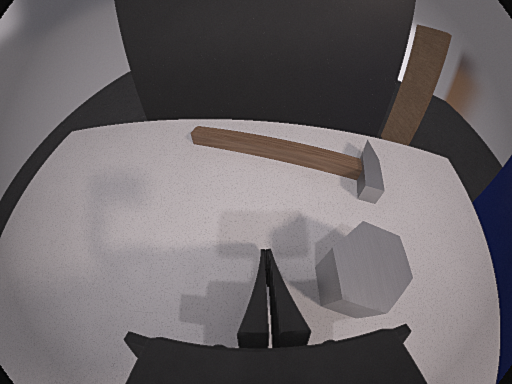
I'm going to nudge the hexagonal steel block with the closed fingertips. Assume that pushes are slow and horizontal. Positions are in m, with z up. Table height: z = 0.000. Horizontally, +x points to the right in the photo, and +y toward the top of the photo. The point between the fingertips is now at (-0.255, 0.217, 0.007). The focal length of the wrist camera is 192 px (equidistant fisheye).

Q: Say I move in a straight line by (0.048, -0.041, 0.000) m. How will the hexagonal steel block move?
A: It slides, and turns counterclockwise by about 20° (seen from above).

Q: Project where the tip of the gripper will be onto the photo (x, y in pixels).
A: (335, 307)
